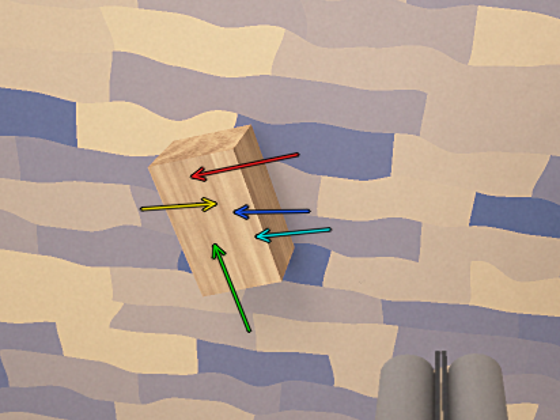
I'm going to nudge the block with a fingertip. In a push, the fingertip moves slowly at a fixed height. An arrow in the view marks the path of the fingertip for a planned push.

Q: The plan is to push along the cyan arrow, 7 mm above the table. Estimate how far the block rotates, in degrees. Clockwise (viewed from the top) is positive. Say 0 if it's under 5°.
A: 29
